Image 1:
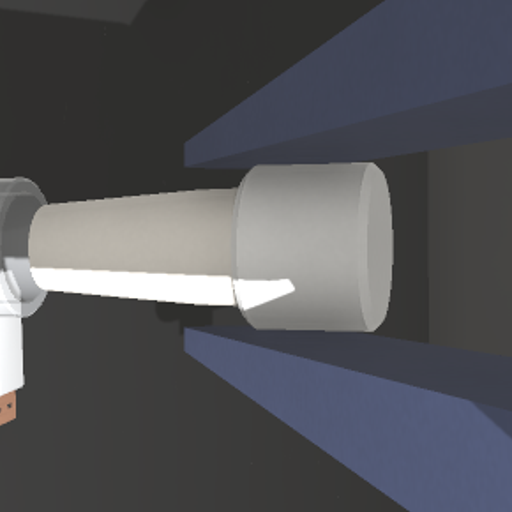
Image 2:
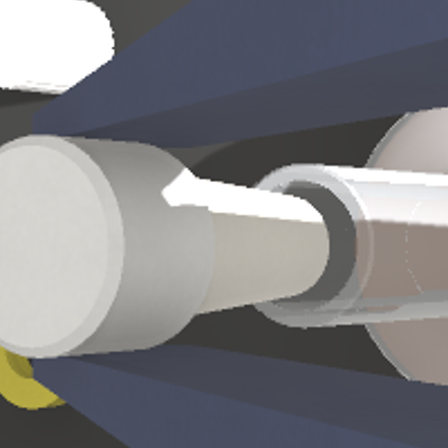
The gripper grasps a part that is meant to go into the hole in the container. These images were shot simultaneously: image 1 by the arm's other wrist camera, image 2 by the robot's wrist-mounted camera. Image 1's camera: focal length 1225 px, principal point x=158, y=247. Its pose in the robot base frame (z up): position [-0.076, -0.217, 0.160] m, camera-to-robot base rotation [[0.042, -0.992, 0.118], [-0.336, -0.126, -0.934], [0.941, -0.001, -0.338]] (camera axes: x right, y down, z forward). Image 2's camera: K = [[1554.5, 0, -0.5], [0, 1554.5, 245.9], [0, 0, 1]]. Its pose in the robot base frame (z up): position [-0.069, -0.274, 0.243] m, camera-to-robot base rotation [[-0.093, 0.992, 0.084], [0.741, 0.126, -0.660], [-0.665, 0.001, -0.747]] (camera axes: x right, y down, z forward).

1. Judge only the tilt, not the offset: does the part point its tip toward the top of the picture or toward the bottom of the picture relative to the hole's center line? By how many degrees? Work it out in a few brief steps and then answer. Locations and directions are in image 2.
Tip at x=284, y=246
30 mm back along its center line: x=125, y=246
If it were straight, that would be at x=125, y=246
The difference has a component of 0.2 px toward the bottom of the picture
At about 10.06 px/mm, that's 0.2 / 10.06 = 0.0 mm
Its tail end leans asin(0.0 / 30) = 0° that way
Final answer: 0°

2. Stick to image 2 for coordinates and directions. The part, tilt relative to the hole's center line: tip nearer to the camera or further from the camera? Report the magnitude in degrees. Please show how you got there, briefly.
If it were straight, the part would be seen about 31° from end-on
It's seen about 31° from end-on
Its tail end leans 31 - 31 = 0°
Final answer: 0°
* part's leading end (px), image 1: x=46, y=247
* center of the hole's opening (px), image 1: x=26, y=247
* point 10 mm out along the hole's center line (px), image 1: x=95, y=247
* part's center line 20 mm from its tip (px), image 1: x=188, y=247
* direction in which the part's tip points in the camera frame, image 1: [-0.94, 0.00, 0.34]
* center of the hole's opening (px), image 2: x=298, y=245
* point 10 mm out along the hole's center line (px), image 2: x=251, y=245
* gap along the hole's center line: 3.0 mm
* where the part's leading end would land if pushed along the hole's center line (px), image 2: x=298, y=246
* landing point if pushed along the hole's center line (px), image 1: x=26, y=247
